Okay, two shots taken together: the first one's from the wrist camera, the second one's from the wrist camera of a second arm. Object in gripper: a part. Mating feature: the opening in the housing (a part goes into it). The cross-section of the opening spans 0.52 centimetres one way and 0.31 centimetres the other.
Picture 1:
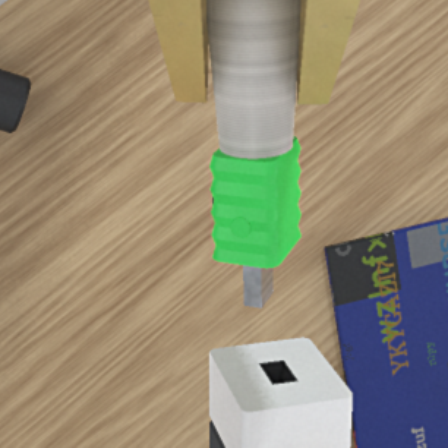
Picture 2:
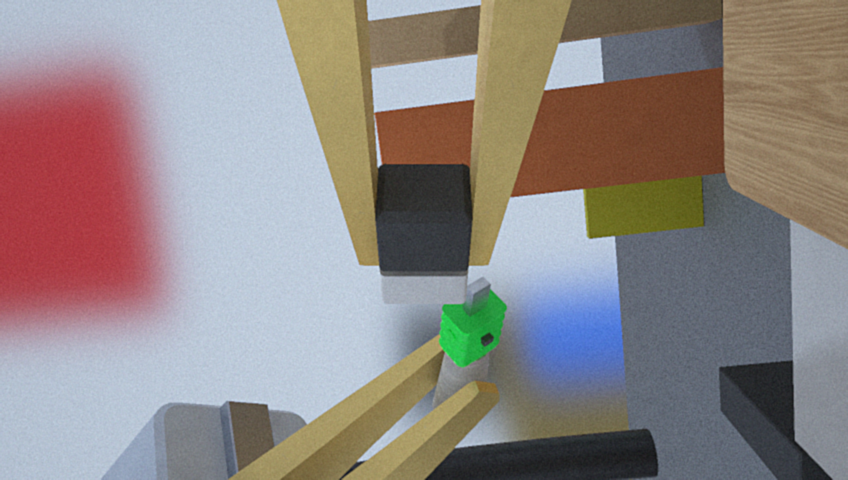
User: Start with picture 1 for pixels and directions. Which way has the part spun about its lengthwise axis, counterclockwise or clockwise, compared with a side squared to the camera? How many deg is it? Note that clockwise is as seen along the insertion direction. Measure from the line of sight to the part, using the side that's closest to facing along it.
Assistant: clockwise, 20 degrees

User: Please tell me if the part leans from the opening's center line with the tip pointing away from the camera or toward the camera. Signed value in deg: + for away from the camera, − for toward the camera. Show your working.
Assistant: Tip at [258, 299]
30 mm back along its center line: [254, 75]
If it were straight, that would be at [263, 72]
The difference has a component of 2.6 px toward the camera
At about 1.6 px/mm, that's 2.6 / 1.6 = 1.6 mm
Its tail end leans asin(1.6 / 30) = 3° that way, so its tip points away from the camera
=> 3

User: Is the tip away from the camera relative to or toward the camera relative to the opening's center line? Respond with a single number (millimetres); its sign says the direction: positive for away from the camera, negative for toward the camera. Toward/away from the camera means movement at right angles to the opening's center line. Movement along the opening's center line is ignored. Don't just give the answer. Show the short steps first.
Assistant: Picture 1: tip at [258, 299], opening at [278, 372]
Picture 2: tip at [478, 285], opening at [423, 274]
Let g be the gap along the axis, d the offset away from picture 1's camera, and s the offset to the right in picture 1
s ≈ -2.6 mm
In picture 1 it looks 9.0 mm out along the axis: 0.88 g + 0.47 d + 0.01 s = 9.0
In picture 2 it looks 10.7 mm across the axis (right is positive): 0.95 d - 0.32 s = 10.7
Solving: g = 4.7 mm, d = 10.4 mm
=> 10.4

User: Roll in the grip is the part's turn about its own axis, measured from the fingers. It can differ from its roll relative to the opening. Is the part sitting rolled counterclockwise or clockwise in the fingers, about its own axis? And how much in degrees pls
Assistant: clockwise, 20 degrees

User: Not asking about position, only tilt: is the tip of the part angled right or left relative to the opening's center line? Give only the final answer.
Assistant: right

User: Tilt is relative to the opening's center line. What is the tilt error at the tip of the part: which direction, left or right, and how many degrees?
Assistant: Right, 2°

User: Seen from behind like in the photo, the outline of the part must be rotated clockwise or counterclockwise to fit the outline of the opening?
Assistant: counterclockwise

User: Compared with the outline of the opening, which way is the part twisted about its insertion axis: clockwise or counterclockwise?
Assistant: It's twisted clockwise.

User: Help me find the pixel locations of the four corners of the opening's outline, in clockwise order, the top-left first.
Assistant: [259, 363], [283, 360], [297, 380], [272, 384]

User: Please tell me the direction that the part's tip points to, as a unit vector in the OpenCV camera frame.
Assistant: [0.02, 0.96, 0.27]

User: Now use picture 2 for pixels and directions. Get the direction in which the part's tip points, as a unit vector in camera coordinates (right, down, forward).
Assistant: [0.04, -0.67, -0.74]

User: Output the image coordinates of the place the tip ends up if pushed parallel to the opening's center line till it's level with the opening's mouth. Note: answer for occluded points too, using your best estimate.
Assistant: [479, 270]

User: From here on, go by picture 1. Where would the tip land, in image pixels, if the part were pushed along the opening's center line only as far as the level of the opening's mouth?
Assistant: [258, 332]

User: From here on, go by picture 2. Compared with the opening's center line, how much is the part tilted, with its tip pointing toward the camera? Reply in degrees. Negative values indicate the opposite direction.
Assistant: -3

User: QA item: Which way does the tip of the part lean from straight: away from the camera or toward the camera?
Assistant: The tip leans 3° away from the camera.

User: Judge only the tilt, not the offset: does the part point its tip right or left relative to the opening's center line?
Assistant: right

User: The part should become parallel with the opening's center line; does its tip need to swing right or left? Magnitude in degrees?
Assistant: left, 2 degrees
